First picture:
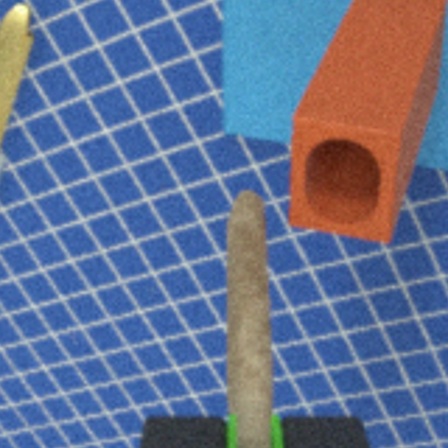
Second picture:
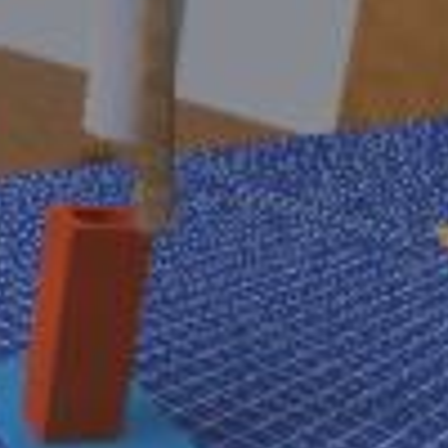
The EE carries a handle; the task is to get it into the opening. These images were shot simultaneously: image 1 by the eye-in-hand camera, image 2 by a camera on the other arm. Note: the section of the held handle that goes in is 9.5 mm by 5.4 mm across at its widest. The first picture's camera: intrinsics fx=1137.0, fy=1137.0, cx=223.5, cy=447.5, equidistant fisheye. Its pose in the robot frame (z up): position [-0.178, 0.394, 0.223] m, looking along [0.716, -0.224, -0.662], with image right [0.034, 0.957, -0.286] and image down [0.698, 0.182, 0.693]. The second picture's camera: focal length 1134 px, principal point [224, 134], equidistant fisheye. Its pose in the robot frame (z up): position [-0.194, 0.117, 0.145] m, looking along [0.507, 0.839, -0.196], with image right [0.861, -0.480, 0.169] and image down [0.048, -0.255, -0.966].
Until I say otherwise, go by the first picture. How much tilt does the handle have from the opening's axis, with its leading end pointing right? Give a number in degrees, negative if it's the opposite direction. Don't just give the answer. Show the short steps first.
Leading end at [245, 203]
50 mm back along its center line: [250, 398]
If it were straight, that would be at [148, 394]
The difference has a component of 94.5 px right
At about 7.15 px/mm, that's 94.5 / 7.15 = 13.2 mm
Its tail end leans asin(13.2 / 50) = 15° that way, so its leading end points left
Answer: -15
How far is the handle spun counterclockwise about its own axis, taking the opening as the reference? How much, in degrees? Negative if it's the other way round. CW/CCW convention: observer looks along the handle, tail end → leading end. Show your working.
Across its leading end, its midline runs from [236, 201] to [254, 205]
Matched to the opening, that would run from [235, 203] to [254, 203]
So it's rolled about 14° clockwise
Answer: -14
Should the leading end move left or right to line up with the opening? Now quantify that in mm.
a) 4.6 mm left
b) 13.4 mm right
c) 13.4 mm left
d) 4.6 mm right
b
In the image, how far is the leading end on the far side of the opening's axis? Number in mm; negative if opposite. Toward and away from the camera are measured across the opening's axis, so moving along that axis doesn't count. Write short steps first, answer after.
The first picture: leading end at [245, 203], opening at [342, 182]
The second picture: leading end at [153, 235], opening at [101, 215]
Let g be the gap along the axis, d the offset away from the first picture's camera, and s the offset to the right in the first picture
s ≈ -13.4 mm
In the first picture it looks 9.6 mm out along the axis: 0.56 g + 0.83 d + 0.05 s = 9.6
In the second picture it looks -2.8 mm out along the axis: 0.96 g + 0.03 d + 0.28 s = -2.8
Solving: g = 0.6 mm, d = 12.0 mm
Answer: +12.0
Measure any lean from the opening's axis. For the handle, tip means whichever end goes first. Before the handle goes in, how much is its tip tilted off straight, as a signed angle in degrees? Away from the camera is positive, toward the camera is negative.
+7°
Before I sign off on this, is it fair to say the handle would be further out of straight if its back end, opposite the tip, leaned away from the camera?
No
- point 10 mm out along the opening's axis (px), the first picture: [329, 214]
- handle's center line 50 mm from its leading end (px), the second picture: [156, 28]
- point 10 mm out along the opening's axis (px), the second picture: [106, 177]
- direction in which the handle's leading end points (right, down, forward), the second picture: [-0.01, 1.00, -0.05]
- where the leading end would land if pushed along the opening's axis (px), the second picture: [153, 238]
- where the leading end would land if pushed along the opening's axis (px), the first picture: [246, 201]
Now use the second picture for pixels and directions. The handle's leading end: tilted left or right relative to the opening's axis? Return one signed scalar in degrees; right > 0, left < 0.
+8
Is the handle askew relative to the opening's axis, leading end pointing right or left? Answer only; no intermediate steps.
right
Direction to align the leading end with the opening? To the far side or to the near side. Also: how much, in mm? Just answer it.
far side, 11.9 mm
